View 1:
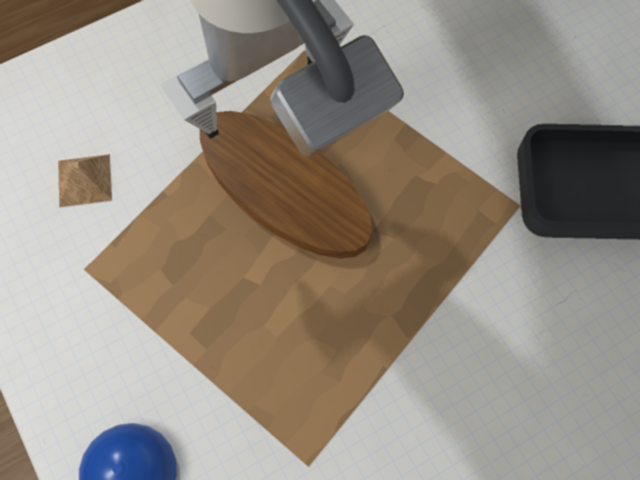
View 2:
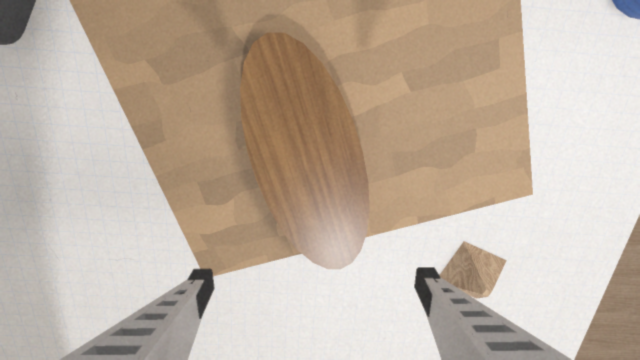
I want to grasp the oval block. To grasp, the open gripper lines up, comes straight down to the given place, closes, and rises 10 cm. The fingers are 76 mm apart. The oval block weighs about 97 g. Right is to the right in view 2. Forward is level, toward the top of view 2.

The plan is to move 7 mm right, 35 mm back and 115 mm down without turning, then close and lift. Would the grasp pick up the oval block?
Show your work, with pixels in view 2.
Open fingertips: (273, 221) and (374, 221)
Their height above the table: 8 mm
Way in: clear.
The fingers overlap it by 8 mm from their tips.
Width at the pads: 66 mm
Once gripped, the pads press on it about 15° from head-on.
Weight: about 97 g
Center of mass: (309, 162), 47 mm horizontally from the middle of where it's gripped
The pads can hold that.
Answer: Yes

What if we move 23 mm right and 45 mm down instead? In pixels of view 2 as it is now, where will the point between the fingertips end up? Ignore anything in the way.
(360, 222)

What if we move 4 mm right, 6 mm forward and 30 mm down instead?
(324, 226)

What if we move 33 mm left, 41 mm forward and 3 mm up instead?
(213, 180)

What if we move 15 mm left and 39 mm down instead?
(283, 228)
